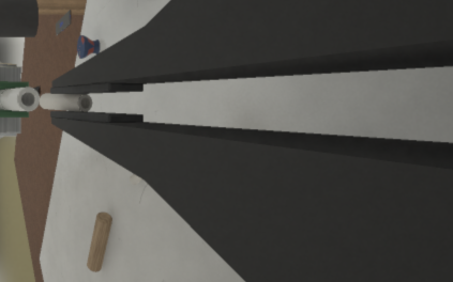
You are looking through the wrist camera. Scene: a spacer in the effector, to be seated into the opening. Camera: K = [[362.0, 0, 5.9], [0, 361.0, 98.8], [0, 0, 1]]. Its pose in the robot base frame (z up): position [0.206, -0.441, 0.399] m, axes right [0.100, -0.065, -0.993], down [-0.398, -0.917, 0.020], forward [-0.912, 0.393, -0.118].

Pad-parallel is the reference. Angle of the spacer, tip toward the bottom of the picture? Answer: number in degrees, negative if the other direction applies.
-1

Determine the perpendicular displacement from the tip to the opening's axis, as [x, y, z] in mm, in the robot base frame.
[0.3, 0.9, -0.8]

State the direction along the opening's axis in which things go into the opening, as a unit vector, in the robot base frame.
[-0.90, 0.39, 0.19]

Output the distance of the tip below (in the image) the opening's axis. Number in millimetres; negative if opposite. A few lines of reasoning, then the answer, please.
Tip at (45, 101), opening at (28, 99)
Gap along the axis ≈ 21.6 mm
Pushed straight in, it lands at (27, 101)
Its miss has a component of 2.1 px toward the bottom of the picture
Scale that way ≈ 2.12 px/mm
Offset = 2.1 / 2.12 = 1.0 mm
=> +1.0

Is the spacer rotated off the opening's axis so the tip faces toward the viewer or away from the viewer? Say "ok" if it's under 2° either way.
toward

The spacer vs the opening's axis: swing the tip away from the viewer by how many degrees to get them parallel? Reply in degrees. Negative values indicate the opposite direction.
+8

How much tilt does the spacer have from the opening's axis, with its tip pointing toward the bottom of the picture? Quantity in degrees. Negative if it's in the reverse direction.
-2
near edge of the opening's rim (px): (21, 99)
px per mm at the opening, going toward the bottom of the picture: 2.1
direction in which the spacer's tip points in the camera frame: [-0.44, -0.02, 0.90]
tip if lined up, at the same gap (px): (47, 98)
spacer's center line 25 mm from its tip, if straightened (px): (75, 101)
